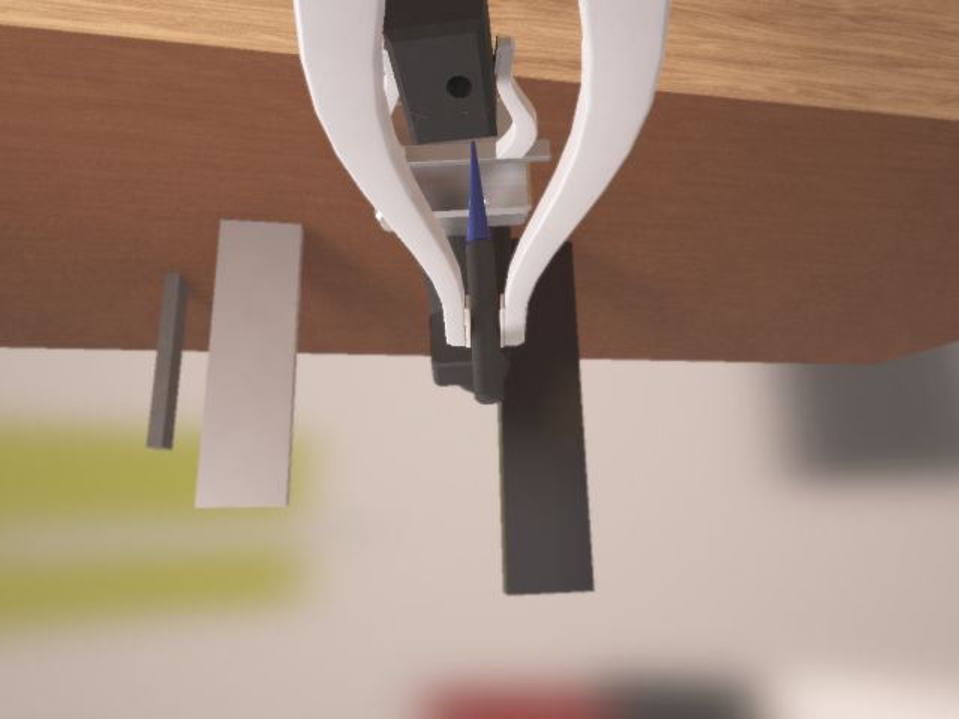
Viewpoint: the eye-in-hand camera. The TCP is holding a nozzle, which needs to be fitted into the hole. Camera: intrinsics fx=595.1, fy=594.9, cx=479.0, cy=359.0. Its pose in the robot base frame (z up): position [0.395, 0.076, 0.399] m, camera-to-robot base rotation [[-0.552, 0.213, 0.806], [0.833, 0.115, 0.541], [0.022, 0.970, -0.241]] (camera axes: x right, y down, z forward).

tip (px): [473, 142]
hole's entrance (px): [459, 87]
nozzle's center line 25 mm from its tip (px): [478, 220]
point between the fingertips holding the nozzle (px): [485, 340]
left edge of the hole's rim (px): [446, 87]
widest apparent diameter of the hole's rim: 26 px
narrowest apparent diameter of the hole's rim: 22 px
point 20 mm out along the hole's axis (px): [458, 133]
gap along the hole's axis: 25.6 mm
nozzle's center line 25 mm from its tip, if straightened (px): [472, 209]
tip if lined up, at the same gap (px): [458, 147]
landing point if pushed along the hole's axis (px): [473, 82]
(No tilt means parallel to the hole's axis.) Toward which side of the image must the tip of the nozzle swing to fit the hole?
Right
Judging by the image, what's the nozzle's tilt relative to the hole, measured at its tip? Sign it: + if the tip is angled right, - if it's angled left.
-3°
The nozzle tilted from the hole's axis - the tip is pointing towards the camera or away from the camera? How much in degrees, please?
10° towards
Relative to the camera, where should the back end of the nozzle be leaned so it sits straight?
Toward the camera
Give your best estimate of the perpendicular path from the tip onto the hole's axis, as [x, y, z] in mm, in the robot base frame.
[3.7, -2.6, 0.3]
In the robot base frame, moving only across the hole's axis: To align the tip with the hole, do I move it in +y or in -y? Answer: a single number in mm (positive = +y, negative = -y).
-2.6
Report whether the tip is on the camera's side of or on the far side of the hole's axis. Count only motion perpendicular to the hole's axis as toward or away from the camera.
camera's side
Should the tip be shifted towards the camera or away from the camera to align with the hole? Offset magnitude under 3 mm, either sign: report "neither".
neither
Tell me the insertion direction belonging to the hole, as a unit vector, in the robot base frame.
[0.20, 0.15, -0.97]
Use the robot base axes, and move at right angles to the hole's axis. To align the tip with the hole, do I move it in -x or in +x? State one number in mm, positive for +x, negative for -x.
3.7
